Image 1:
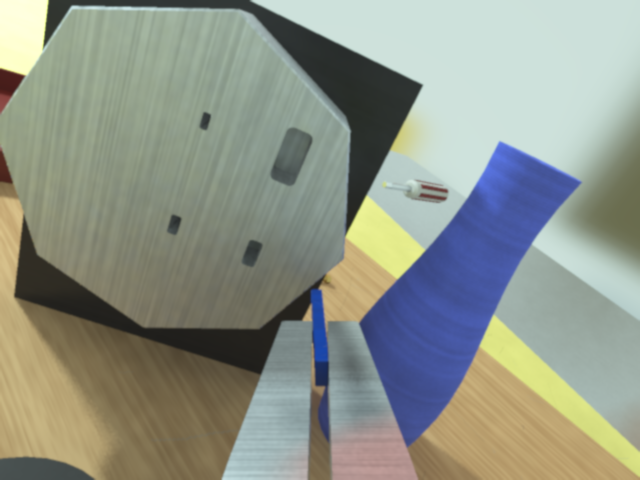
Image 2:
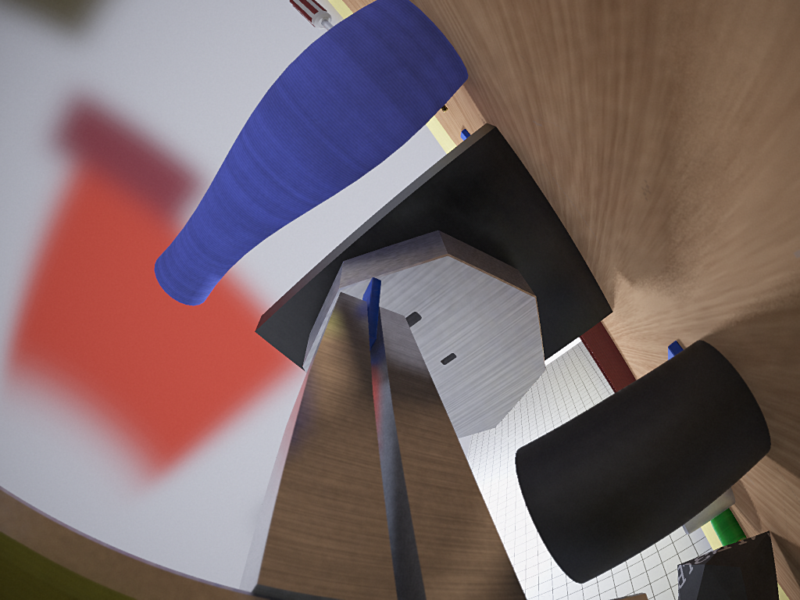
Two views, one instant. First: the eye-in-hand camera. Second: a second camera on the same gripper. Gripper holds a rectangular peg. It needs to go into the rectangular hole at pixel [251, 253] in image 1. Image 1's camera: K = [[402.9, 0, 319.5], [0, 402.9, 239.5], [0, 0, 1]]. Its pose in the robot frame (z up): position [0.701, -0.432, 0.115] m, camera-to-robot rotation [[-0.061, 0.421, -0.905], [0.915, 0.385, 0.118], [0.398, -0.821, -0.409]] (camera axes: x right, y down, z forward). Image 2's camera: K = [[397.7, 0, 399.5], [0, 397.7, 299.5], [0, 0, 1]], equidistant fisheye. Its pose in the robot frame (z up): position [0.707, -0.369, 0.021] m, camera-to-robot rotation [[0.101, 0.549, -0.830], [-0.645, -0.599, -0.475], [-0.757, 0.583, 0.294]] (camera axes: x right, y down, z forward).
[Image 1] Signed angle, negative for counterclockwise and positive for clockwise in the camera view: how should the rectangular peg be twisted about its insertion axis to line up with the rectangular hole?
23.5°
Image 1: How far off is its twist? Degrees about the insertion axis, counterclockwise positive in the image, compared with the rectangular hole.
+23.5
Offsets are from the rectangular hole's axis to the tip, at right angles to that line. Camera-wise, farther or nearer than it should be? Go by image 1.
Farther
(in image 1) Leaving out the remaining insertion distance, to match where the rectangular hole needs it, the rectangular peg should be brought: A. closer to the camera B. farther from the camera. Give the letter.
A
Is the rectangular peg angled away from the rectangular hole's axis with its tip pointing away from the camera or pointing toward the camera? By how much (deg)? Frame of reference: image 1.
Away, 2.7 degrees
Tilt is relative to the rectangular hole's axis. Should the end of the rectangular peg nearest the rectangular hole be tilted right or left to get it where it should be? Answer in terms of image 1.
right
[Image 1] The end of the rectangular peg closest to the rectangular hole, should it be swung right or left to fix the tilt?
It should be swung right.
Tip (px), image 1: (316, 300)
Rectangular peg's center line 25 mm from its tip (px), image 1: (321, 366)
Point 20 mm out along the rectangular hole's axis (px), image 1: (238, 296)
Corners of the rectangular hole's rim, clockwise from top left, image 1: (250, 238), (263, 243), (253, 268), (240, 263)
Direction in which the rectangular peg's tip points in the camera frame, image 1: [-0.05, -0.41, 0.91]
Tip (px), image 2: (372, 288)
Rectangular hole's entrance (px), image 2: (409, 321)
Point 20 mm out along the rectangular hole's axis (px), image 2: (414, 361)
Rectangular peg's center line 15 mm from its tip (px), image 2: (368, 318)
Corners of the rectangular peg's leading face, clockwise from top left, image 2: (372, 276), (382, 280), (371, 299), (362, 296)
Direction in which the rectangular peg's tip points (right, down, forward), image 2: [0.00, -0.52, 0.85]
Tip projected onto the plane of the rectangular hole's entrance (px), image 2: (372, 276)
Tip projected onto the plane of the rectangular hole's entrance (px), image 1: (316, 285)
